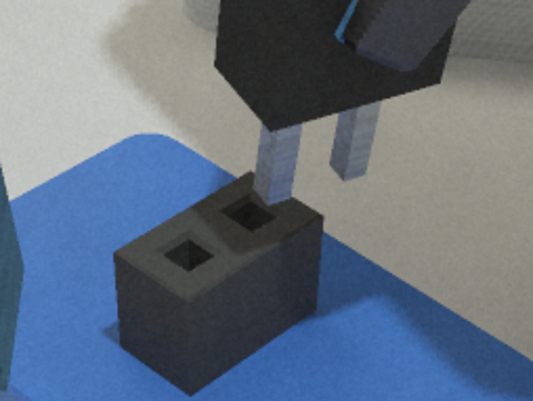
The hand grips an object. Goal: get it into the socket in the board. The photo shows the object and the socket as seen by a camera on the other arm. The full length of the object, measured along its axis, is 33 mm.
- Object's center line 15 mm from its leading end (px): [327, 82]

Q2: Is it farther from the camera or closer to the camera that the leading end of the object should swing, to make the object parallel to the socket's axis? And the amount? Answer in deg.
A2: 3.9° closer

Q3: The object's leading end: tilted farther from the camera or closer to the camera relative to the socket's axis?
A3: Farther
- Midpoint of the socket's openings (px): [220, 231]

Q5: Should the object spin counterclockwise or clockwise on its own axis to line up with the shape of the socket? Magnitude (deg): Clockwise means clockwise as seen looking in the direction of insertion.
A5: 14.9° counterclockwise

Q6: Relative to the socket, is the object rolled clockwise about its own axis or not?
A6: Yes
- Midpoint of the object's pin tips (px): [310, 181]
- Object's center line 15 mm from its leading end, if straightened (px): [317, 76]

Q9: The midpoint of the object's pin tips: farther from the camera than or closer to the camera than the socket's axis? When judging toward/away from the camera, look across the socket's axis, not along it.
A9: Farther

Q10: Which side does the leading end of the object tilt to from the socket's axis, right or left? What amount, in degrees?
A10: 4.9° left

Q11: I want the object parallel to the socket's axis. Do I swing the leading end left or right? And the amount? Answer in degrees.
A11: 4.9° right
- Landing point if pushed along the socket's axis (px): [307, 214]
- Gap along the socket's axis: 5.1 mm
